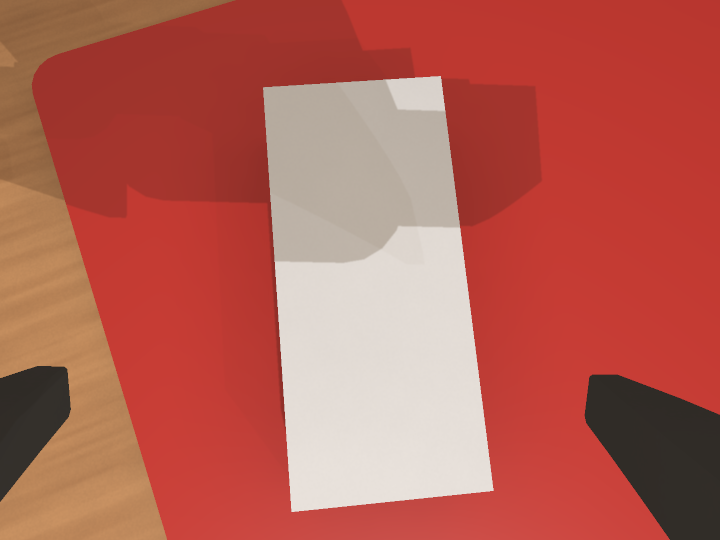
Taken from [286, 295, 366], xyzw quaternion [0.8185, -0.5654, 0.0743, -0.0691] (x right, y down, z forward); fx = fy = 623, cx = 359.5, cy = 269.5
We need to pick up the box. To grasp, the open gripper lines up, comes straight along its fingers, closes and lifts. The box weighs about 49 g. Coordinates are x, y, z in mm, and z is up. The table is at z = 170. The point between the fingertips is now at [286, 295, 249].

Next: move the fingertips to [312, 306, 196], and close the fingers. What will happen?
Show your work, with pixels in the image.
Open fingertips: [153, 287] and [499, 294]
Their height above the table: 26 mm
Way in: clear.
The fingers overlap it by 11 mm from their tips.
Width at the pads: 49 mm
Once gripped, the pads press on it head-on.
Weight: about 49 g
Center of mass: [368, 288]
The pads can hold that.
Answer: It's held firmly, and lifts cleanly.

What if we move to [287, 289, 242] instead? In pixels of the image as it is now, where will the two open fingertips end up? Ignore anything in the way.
[116, 398] and [603, 404]

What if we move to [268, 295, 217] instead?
[91, 468] and [510, 472]

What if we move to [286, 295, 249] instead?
[70, 389] and [588, 396]

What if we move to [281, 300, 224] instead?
[85, 404] and [515, 410]

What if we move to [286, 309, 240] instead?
[22, 364] and [505, 371]

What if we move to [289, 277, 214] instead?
[207, 407] and [604, 411]
